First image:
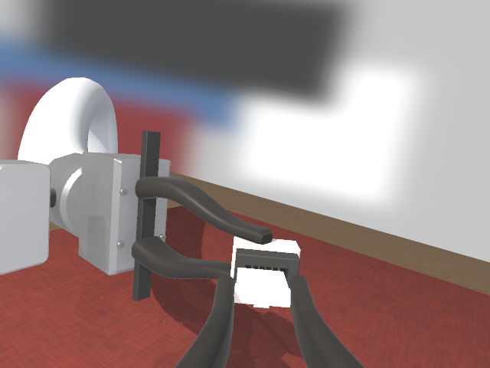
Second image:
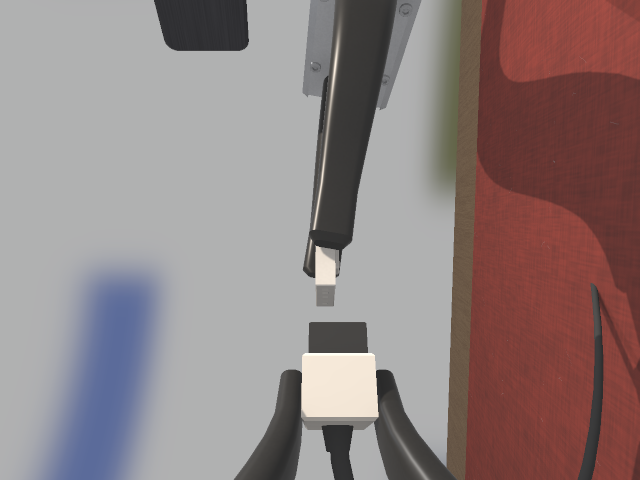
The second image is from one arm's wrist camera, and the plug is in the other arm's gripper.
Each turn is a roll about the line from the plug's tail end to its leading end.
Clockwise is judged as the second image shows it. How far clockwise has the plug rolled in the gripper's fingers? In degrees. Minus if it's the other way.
-6

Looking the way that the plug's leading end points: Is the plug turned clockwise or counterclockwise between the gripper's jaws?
clockwise

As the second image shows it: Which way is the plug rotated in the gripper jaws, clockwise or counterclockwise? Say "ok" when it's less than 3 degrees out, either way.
counterclockwise
